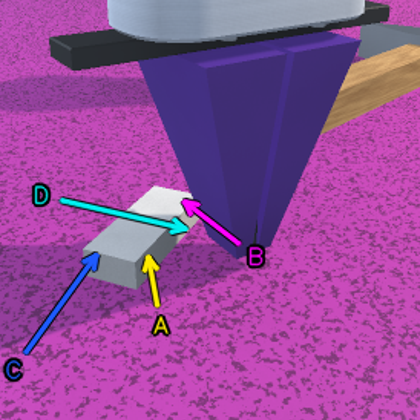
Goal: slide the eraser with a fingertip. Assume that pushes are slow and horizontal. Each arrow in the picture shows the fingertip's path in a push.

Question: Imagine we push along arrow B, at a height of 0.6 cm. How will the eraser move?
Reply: It slides, and turns counterclockwise by about 30° (seen from above).
